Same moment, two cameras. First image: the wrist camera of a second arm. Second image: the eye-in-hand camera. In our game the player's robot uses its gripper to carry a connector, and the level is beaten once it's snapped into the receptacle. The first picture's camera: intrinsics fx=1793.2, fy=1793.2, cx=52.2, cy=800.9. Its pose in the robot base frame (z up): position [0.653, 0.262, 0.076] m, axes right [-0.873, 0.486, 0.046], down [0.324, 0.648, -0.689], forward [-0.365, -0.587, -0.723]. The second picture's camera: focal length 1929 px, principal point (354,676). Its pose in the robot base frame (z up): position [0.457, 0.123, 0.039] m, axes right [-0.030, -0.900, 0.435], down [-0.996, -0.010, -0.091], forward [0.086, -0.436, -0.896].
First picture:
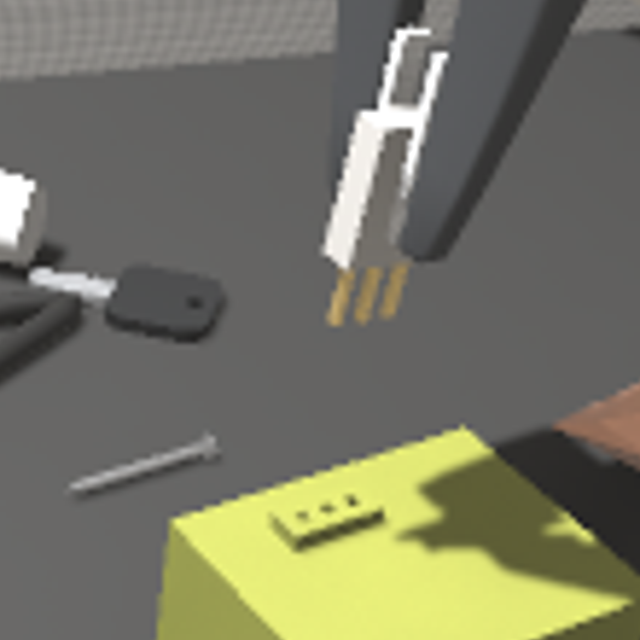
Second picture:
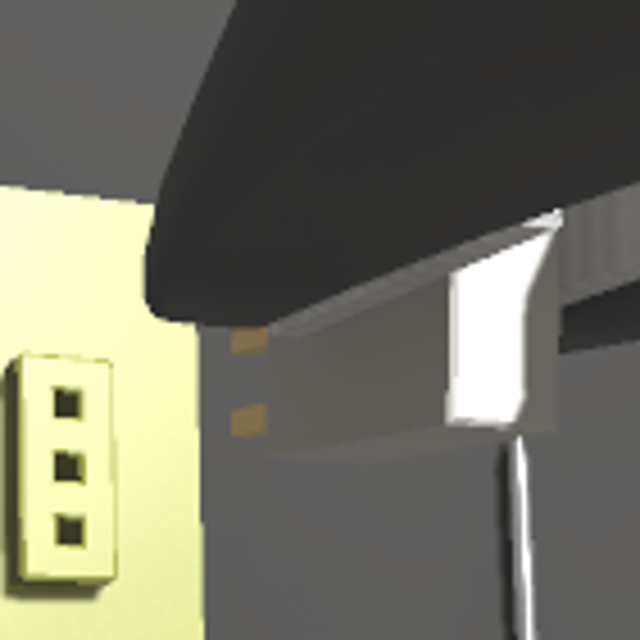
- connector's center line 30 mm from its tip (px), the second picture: (492,261)
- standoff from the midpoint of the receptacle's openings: 36 mm
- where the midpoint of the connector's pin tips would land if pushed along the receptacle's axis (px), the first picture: (324,509)
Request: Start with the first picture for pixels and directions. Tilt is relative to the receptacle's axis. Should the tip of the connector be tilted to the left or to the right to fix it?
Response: The tip should be tilted to the right.
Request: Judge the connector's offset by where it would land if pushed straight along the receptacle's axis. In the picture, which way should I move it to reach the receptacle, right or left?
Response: right
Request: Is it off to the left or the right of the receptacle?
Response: left
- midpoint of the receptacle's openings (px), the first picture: (328,507)
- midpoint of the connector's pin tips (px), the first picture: (360,319)
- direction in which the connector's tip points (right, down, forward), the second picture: [-0.45, -0.02, 0.89]
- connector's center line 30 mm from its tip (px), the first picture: (414,125)
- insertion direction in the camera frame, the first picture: [-0.05, 0.69, 0.72]
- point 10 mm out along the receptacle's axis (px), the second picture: (109,441)
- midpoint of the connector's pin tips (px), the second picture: (243,342)
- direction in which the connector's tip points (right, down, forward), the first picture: [-0.14, 0.73, 0.67]
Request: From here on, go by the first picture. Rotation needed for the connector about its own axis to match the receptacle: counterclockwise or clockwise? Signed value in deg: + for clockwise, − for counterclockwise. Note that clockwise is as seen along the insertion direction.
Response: 0
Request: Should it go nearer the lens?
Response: No
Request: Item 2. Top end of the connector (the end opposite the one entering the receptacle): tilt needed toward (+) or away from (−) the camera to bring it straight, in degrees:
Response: 5°
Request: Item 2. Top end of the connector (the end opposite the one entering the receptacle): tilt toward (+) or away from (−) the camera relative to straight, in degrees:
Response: -5°
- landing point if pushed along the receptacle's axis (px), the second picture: (68,454)
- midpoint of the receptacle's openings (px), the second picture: (68,467)
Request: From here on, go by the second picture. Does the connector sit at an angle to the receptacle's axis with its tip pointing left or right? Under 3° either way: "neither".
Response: neither
